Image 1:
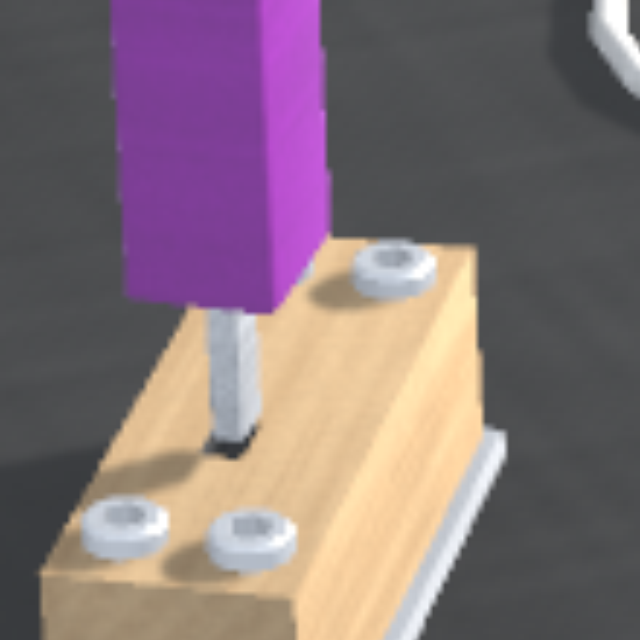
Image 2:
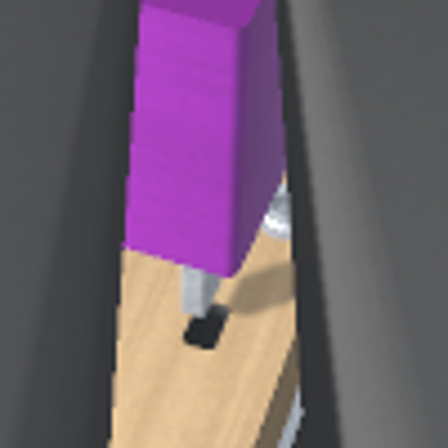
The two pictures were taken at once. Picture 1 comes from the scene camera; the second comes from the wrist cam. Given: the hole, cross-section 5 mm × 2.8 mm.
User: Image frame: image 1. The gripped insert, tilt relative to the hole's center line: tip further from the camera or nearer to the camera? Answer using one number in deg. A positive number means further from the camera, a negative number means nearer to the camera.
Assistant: 0
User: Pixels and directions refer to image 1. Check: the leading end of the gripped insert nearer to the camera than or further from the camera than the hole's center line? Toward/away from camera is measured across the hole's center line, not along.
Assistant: Nearer
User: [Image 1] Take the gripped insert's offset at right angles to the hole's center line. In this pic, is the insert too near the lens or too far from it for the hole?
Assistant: Too near
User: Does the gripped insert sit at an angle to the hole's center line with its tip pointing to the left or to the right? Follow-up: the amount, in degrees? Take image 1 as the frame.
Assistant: 1° left
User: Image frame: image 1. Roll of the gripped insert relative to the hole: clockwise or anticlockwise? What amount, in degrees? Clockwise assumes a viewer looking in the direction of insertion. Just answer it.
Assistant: 3° clockwise
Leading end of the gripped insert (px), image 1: (236, 425)
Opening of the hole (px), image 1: (230, 438)
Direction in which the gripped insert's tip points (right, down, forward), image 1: [0.07, 0.94, 0.33]
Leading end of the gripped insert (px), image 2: (201, 297)
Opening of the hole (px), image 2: (206, 324)
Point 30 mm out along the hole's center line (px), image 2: (215, 76)
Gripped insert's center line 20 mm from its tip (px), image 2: (203, 137)
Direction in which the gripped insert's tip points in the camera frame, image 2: [0.00, 0.79, 0.61]
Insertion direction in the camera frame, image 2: [-0.01, 0.80, 0.61]
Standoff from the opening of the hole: 1.8 mm
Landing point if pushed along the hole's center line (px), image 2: (200, 310)
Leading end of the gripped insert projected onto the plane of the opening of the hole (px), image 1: (238, 450)
